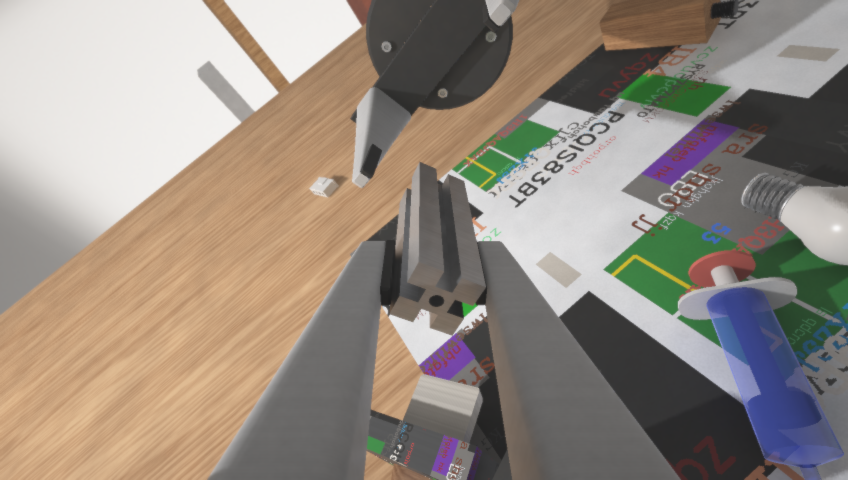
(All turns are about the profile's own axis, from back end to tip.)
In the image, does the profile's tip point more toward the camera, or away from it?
Away
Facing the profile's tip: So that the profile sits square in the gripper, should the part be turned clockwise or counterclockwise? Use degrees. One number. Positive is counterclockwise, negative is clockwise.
-25
